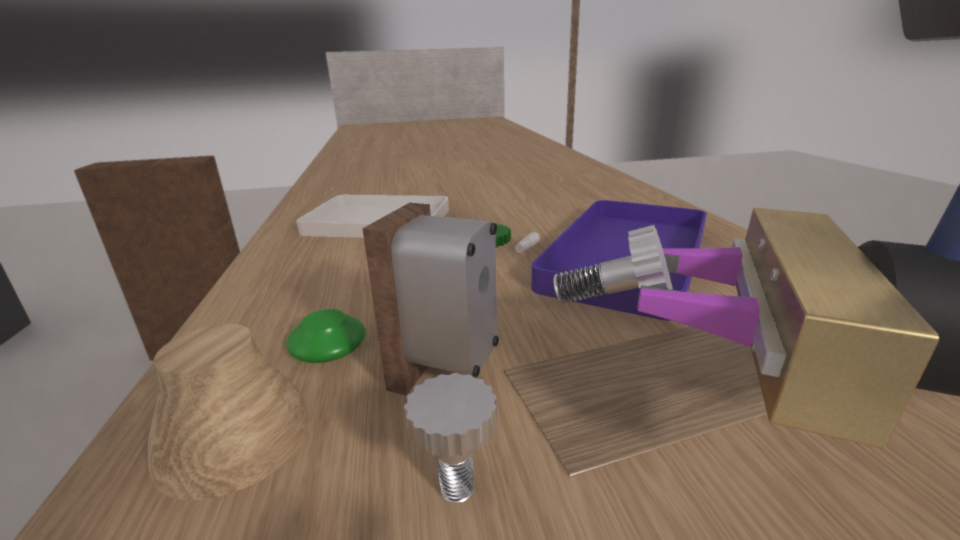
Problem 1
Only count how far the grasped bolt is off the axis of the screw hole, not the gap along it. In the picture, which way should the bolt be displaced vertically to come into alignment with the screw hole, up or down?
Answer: Down
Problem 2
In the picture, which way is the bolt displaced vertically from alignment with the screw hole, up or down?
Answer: Up
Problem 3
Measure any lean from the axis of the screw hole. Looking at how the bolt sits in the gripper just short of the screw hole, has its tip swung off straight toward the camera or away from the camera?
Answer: Its tip has swung 7° away from the camera.
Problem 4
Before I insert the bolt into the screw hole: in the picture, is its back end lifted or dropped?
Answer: Lifted
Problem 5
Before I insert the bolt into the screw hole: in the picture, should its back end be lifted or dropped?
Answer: Dropped
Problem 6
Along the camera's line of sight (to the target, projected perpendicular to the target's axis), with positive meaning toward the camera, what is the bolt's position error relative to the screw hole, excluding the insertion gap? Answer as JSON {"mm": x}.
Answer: {"mm": 4.5}
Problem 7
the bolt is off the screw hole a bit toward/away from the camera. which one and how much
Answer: toward, 4.5 mm
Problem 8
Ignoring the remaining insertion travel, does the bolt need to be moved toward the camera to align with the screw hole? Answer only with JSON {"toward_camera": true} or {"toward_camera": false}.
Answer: {"toward_camera": false}
